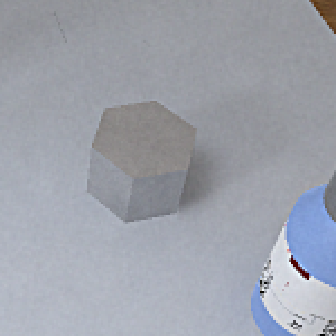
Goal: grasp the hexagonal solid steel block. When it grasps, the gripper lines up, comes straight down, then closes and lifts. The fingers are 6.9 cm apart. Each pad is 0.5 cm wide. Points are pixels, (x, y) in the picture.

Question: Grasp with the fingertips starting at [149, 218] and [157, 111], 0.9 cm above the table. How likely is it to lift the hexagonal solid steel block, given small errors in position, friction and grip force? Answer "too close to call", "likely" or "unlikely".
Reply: too close to call
